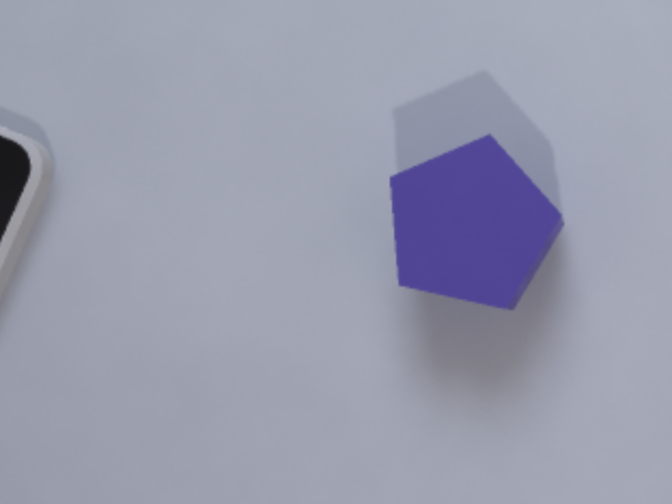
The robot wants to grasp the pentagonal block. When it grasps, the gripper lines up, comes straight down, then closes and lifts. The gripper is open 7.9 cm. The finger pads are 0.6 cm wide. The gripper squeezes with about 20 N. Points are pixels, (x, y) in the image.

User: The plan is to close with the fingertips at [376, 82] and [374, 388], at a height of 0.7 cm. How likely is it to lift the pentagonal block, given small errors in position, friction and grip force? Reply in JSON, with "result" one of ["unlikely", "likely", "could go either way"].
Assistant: {"result": "unlikely"}
